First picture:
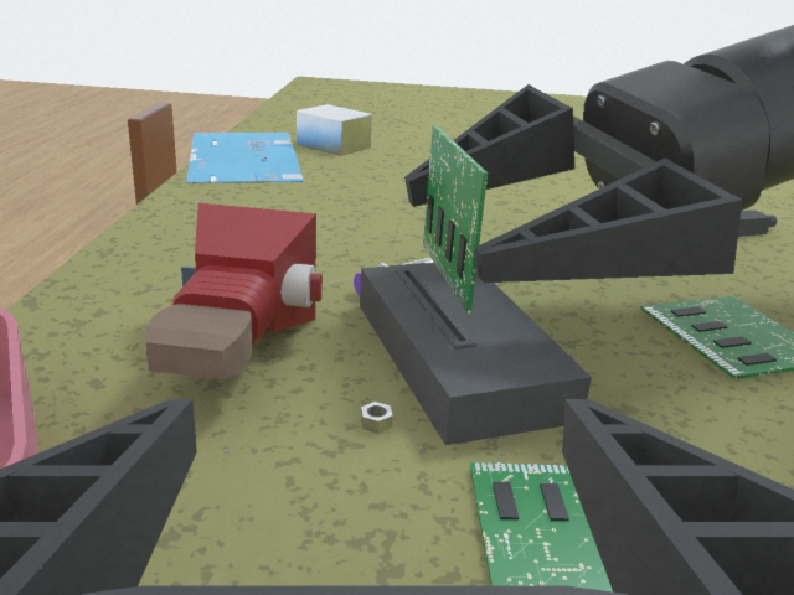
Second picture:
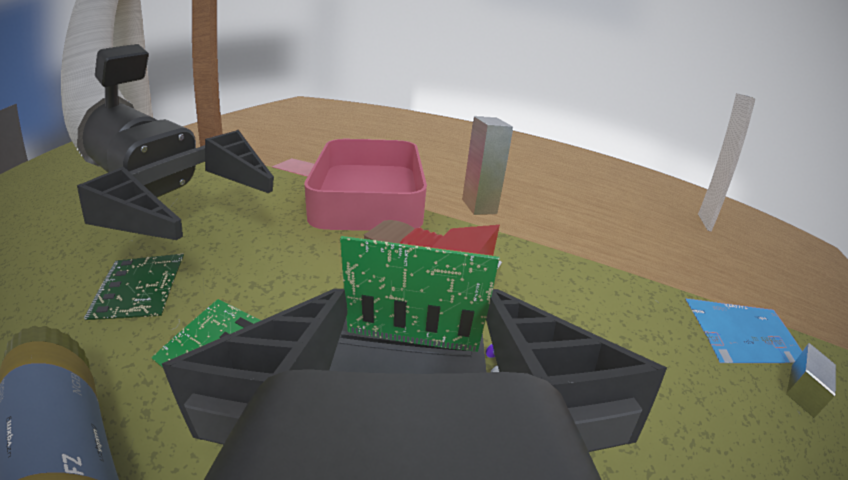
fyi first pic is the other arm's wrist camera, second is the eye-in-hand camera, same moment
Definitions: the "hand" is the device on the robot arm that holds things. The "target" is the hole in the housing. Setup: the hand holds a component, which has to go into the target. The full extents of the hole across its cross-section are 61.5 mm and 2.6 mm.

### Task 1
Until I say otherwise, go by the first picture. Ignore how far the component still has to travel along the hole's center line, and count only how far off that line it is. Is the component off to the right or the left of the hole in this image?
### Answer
The right
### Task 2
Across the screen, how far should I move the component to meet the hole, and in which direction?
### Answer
4 mm to the left
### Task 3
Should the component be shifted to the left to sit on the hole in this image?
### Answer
Yes
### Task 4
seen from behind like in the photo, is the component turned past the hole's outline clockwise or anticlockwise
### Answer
clockwise
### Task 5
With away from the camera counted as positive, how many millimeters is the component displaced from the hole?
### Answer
6 mm
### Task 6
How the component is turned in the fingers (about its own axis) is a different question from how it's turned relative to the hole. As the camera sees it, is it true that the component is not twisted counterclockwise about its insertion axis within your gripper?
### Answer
Yes
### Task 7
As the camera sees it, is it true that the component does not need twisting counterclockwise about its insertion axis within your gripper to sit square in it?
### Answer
No
